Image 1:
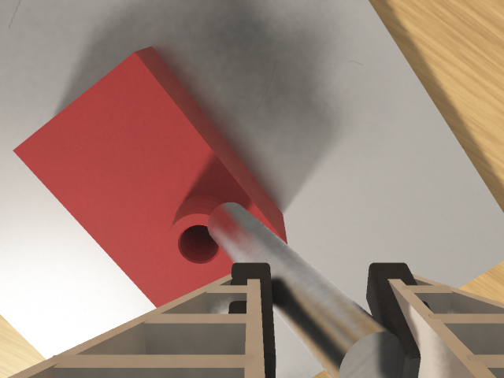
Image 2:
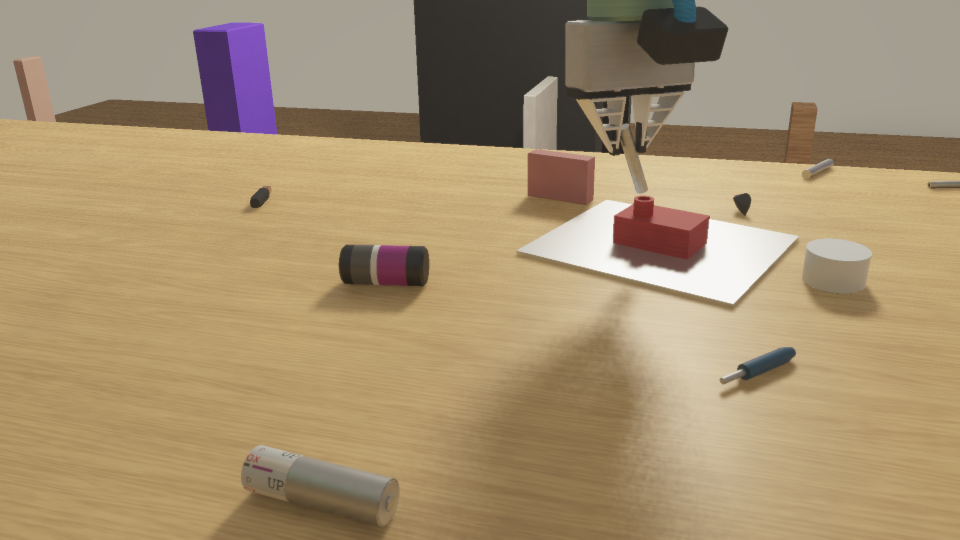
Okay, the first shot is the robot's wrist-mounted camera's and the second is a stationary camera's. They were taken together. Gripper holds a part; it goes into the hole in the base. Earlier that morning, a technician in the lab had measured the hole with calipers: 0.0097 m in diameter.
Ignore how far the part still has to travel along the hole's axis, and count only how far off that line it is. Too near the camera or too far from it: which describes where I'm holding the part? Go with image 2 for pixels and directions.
Too near the camera.
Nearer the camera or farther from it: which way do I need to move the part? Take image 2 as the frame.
Farther from it.
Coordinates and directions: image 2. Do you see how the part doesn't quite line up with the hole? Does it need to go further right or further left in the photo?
It needs to go further right.
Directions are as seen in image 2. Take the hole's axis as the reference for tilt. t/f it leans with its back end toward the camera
true
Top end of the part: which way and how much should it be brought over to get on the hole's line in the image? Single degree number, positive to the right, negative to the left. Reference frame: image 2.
18°
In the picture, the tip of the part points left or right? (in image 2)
right
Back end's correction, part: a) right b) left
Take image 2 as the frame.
a
